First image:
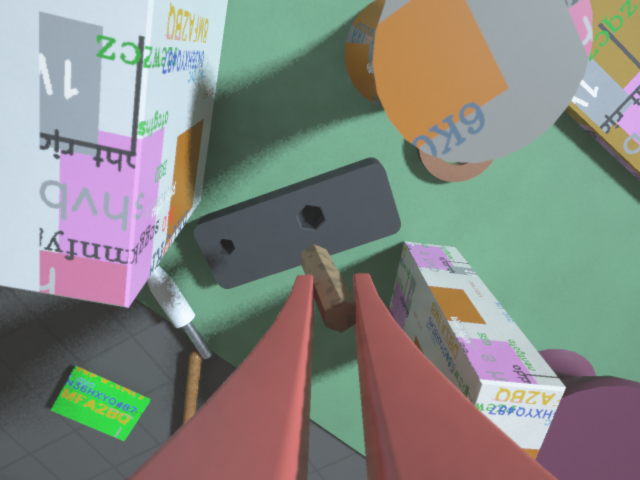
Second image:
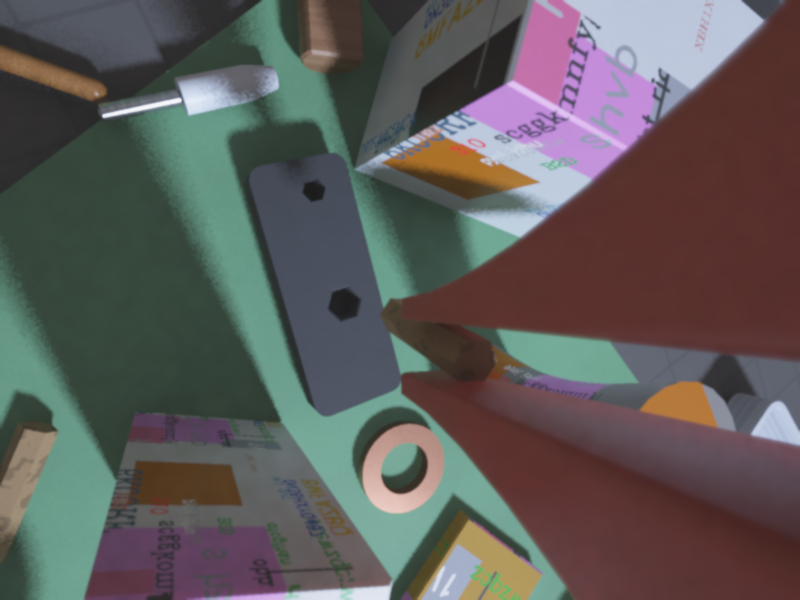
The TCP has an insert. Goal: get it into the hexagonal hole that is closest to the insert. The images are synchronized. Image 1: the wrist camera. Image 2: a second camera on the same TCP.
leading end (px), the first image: [313, 257]
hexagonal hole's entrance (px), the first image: [310, 217]
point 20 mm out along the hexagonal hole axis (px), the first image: [312, 241]
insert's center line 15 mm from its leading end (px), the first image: [326, 283]
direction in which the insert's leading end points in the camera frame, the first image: [-0.20, -0.36, 0.91]
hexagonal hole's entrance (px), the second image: [344, 303]
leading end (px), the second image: [397, 314]
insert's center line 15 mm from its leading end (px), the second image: [431, 334]
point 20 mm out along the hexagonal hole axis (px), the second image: [372, 308]
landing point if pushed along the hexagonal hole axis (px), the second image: [346, 304]
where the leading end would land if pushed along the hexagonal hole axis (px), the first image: [311, 216]
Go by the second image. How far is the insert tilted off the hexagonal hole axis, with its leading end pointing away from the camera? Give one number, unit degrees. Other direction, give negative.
-1.9
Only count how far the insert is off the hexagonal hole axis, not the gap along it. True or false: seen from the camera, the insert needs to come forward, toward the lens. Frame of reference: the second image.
True
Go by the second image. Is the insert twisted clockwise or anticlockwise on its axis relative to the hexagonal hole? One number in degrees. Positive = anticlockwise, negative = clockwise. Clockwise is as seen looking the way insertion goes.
-17.4
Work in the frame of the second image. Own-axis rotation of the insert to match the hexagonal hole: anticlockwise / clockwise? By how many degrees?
17.4° anticlockwise
